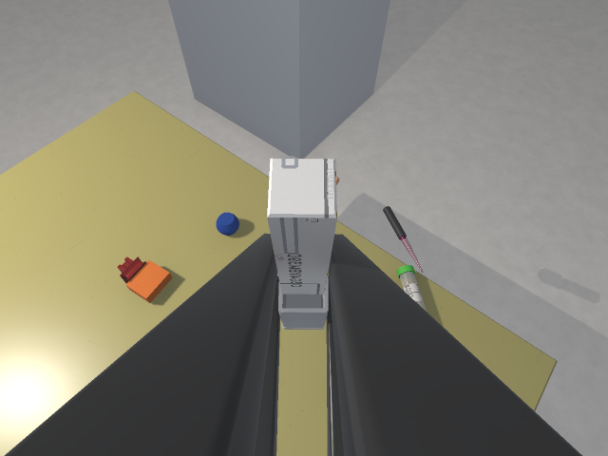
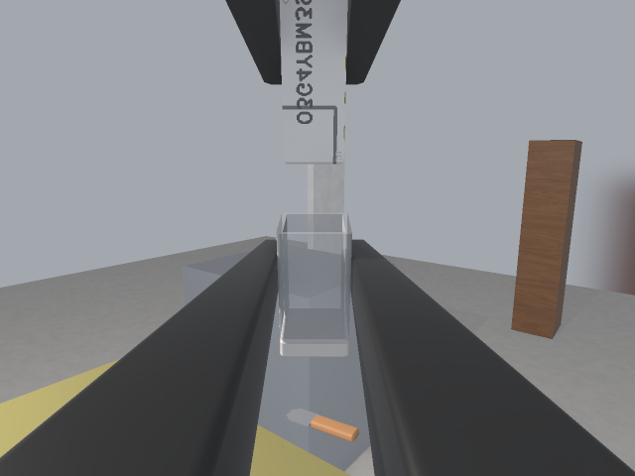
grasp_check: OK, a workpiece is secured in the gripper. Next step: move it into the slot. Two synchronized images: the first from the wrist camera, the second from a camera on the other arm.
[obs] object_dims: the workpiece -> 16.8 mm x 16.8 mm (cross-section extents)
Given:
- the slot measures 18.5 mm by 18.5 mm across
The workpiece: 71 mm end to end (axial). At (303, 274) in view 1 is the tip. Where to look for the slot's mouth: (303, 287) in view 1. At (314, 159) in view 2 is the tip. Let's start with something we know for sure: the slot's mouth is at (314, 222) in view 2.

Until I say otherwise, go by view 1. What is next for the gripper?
It's lined up and straight, so guide it straight in.
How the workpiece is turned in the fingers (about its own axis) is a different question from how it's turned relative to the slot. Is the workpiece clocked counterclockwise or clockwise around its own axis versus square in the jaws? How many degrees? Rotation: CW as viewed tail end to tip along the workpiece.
0.0 deg
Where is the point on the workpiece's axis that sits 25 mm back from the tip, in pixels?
(303, 252)
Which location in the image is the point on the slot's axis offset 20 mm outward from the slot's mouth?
(303, 274)
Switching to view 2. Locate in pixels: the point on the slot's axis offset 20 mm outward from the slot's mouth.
(314, 158)
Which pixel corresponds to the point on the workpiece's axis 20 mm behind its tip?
(314, 88)
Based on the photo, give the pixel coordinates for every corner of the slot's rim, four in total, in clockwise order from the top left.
(286, 214), (342, 214), (345, 232), (282, 232)
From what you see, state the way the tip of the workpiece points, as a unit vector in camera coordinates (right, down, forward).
[0.00, 0.94, 0.34]
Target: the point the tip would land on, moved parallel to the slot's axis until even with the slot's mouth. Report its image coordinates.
(314, 222)
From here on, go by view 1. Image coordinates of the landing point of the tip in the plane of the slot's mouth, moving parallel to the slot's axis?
(303, 287)
